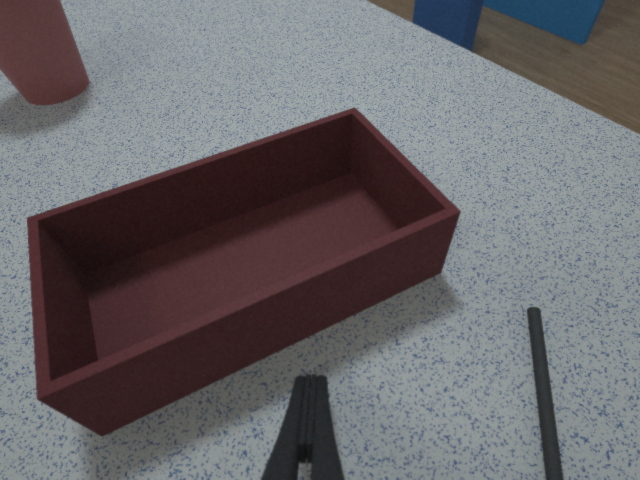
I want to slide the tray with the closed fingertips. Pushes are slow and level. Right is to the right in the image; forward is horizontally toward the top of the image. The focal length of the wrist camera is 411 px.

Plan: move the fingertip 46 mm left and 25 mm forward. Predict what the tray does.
It slides, and turns clockwise by about 20° (seen from above).

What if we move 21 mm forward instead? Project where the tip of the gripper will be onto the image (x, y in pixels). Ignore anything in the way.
(312, 331)

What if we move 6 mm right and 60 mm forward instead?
(325, 253)

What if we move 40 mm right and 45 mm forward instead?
(404, 279)

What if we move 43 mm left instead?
(197, 384)

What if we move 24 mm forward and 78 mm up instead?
(294, 183)
